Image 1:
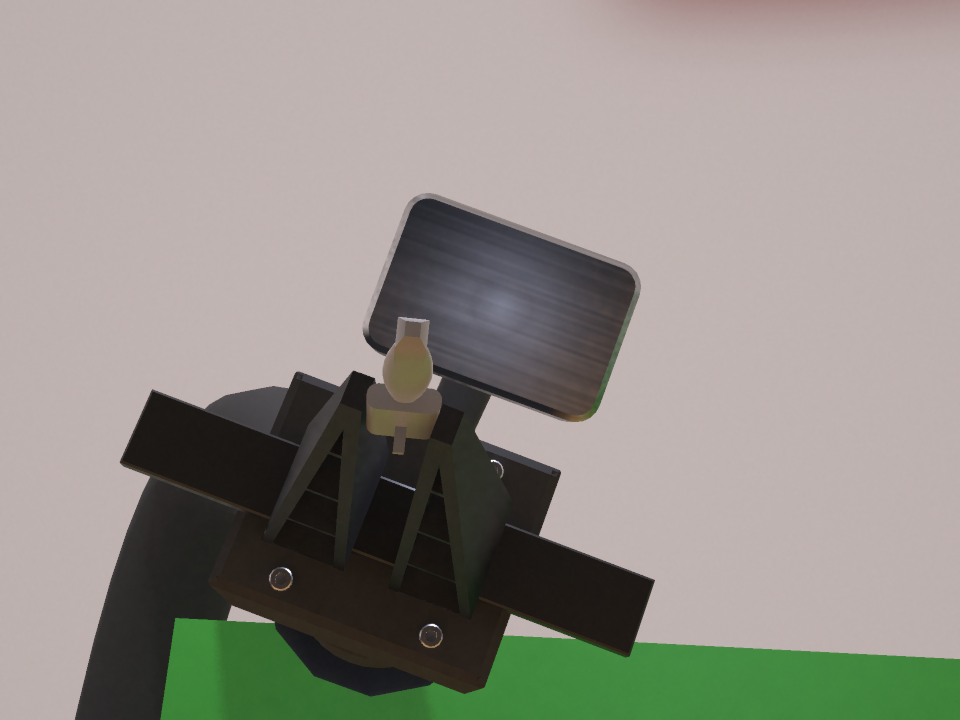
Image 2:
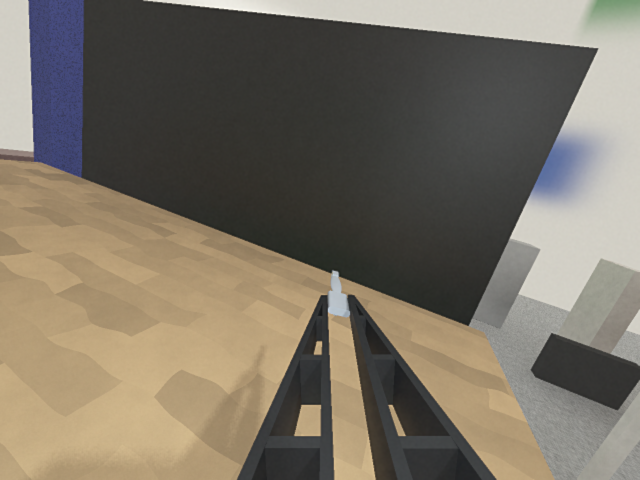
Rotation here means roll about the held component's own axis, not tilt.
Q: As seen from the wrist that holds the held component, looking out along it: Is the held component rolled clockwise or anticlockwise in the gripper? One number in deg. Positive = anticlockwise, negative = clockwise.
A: -15
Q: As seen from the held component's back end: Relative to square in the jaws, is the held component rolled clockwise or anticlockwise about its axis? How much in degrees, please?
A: 15° clockwise
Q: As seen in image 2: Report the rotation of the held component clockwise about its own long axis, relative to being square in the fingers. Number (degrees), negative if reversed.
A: 15
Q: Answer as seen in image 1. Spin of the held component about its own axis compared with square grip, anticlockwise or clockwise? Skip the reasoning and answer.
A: anticlockwise
